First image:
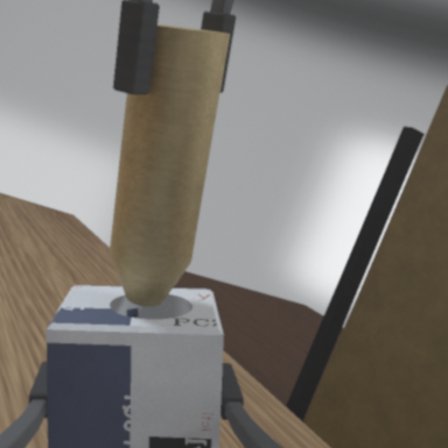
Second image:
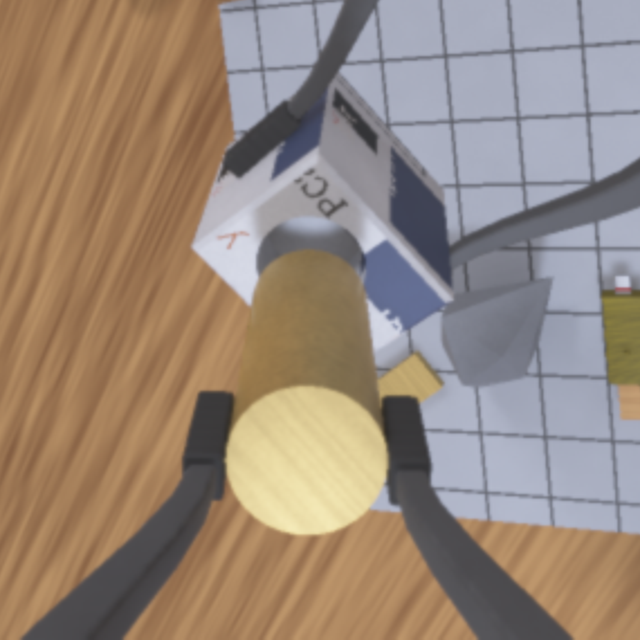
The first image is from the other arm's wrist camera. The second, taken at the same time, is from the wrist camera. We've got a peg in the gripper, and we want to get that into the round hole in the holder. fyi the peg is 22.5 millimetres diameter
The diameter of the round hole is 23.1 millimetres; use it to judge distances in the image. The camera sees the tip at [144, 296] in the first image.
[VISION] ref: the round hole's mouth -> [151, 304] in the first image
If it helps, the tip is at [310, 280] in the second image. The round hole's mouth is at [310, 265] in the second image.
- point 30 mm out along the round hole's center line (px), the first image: [153, 197]
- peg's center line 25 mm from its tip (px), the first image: [156, 214]
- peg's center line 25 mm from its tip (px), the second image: [309, 328]
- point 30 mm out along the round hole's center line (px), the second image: [298, 352]
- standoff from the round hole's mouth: 0.002 m
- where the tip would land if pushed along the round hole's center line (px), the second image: [310, 275]
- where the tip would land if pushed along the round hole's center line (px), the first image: [144, 302]
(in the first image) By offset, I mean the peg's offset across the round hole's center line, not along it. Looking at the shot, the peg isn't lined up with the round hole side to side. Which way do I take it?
Right
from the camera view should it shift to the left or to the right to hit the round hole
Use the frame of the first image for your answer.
to the right
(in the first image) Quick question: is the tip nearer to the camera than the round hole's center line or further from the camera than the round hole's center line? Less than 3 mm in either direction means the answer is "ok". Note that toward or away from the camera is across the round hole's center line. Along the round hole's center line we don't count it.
ok
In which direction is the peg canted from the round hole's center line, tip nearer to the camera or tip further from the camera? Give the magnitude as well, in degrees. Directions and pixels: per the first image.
11 degrees further
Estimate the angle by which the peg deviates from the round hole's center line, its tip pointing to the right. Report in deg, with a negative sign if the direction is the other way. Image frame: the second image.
-2
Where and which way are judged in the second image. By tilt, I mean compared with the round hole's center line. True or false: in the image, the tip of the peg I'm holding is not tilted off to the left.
False
